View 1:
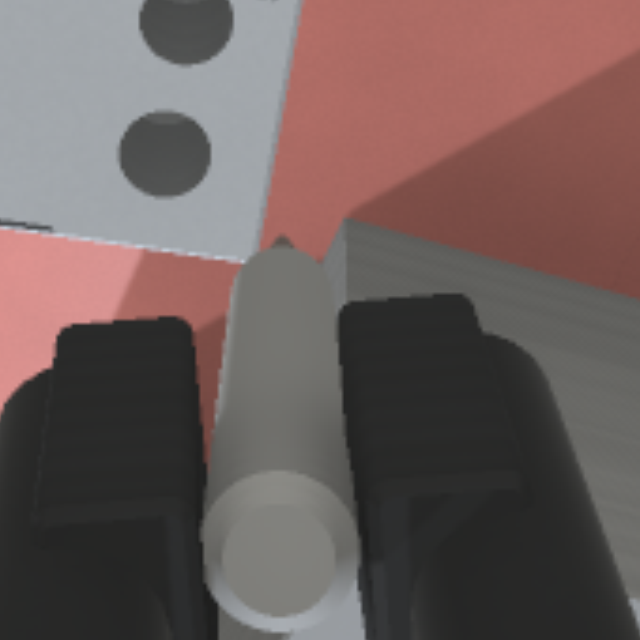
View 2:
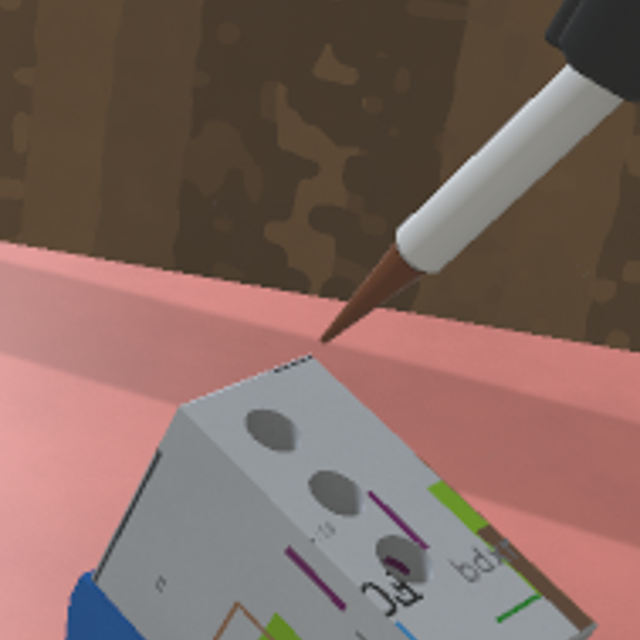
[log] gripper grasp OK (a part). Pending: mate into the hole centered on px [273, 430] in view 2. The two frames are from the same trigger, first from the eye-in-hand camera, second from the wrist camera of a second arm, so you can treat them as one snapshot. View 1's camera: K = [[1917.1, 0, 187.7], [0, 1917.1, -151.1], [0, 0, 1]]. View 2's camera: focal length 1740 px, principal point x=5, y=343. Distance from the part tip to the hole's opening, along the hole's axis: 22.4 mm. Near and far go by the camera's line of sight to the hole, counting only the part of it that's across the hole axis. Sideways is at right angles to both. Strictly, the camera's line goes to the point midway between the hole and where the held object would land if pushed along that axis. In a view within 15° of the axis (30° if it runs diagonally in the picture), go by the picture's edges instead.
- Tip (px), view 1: x=282, y=242
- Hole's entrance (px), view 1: x=164, y=154
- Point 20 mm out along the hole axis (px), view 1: x=162, y=258
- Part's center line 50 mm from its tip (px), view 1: x=280, y=453
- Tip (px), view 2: x=323, y=340
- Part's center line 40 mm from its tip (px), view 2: x=556, y=119
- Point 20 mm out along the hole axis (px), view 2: x=336, y=319
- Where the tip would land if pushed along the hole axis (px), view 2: x=251, y=467
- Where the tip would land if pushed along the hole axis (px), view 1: x=269, y=127
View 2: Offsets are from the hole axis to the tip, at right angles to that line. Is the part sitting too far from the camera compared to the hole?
No
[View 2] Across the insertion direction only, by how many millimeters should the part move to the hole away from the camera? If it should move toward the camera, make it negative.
+9.2 mm
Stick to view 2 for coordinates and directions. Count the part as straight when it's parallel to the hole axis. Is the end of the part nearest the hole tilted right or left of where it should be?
left
